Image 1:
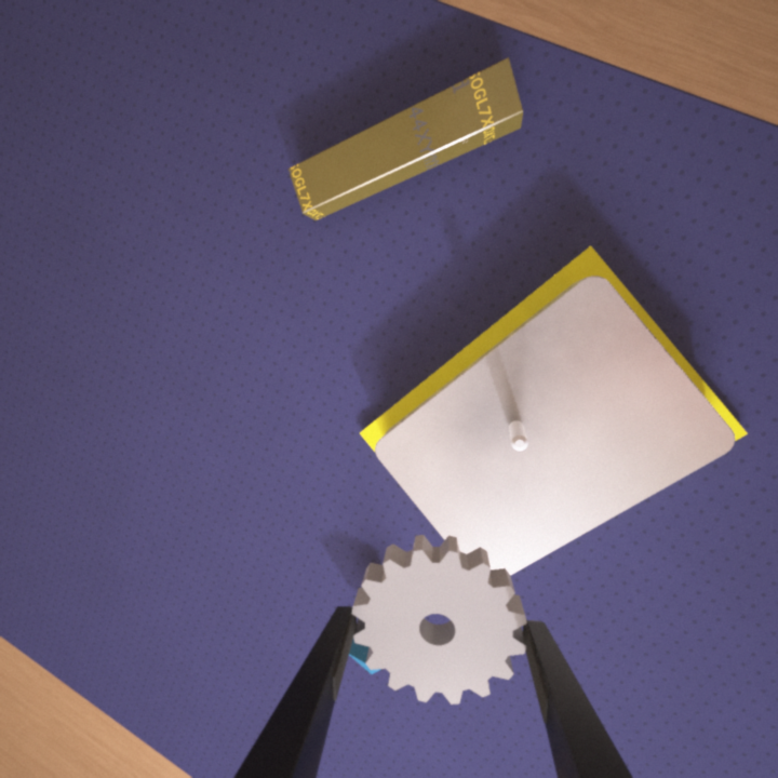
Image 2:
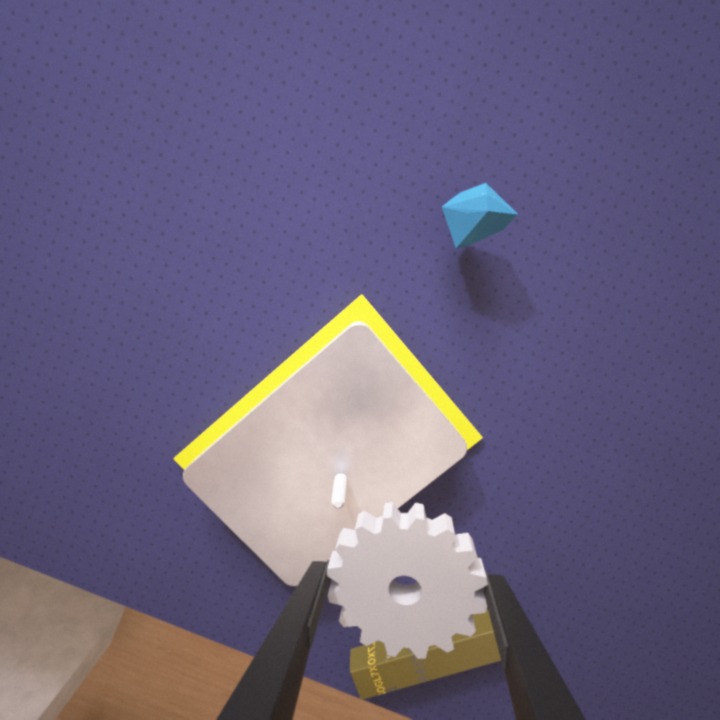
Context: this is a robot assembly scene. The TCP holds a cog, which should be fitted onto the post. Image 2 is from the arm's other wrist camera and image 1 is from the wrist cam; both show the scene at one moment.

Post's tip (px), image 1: (519, 444)
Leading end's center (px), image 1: (437, 609)
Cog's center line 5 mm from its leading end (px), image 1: (437, 623)
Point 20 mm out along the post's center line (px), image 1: (523, 459)
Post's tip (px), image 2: (338, 504)
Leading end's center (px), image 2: (405, 571)
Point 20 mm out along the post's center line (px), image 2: (335, 527)
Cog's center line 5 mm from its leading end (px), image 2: (405, 584)
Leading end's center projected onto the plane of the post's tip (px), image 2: (386, 459)
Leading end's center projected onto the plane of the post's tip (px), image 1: (460, 490)

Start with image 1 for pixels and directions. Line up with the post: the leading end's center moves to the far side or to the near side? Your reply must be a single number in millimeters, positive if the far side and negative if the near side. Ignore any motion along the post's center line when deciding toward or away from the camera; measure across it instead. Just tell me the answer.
-23.8

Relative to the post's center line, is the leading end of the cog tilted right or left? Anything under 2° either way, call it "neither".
Left

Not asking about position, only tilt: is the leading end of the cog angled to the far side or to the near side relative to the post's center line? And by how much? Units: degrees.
1° to the far side
